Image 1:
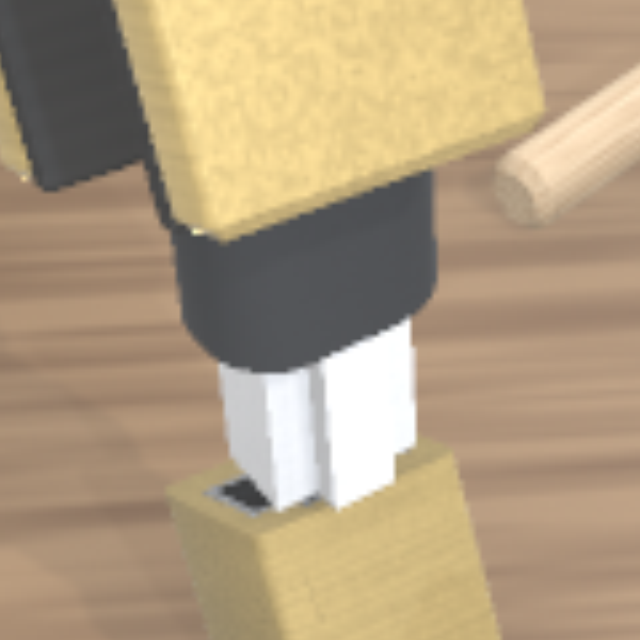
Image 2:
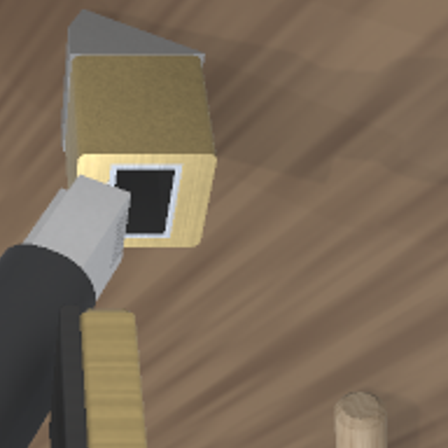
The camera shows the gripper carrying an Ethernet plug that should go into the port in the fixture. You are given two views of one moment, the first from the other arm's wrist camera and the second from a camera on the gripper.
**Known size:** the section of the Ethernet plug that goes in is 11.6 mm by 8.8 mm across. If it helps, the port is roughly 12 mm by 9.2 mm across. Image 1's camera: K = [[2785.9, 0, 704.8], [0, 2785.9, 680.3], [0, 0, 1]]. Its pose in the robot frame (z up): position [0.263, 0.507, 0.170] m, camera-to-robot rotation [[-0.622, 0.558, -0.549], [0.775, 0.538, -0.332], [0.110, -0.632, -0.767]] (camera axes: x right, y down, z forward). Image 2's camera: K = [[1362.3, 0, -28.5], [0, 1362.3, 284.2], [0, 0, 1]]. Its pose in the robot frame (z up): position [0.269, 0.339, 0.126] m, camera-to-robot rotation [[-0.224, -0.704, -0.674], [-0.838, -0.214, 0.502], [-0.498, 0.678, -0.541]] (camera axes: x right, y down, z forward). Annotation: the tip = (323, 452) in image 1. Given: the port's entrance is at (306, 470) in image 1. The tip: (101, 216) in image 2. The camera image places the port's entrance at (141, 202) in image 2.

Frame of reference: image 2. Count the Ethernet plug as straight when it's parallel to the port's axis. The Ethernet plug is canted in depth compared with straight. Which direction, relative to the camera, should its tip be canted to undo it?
Toward the camera
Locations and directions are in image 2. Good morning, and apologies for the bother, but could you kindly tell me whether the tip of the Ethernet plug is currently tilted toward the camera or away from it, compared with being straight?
Away
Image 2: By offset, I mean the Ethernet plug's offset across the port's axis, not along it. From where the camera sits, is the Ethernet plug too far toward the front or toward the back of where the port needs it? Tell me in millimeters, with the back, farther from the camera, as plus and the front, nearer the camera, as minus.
-1.1 mm
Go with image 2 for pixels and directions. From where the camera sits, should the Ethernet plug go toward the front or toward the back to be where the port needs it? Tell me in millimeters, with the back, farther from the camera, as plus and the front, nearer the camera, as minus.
+1.1 mm
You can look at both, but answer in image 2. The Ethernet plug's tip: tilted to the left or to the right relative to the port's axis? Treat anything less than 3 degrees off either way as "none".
Right
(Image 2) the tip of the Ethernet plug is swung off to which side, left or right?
right
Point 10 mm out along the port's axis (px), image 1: (271, 344)
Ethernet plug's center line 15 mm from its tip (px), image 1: (310, 298)
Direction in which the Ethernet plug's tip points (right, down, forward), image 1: [-0.05, 0.63, 0.77]
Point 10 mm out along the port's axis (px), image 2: (147, 265)
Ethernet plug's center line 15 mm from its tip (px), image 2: (48, 299)
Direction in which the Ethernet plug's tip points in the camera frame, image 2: [0.47, -0.66, 0.59]
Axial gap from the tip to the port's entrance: 2.7 mm
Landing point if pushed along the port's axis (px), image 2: (100, 200)
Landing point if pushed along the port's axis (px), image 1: (333, 486)
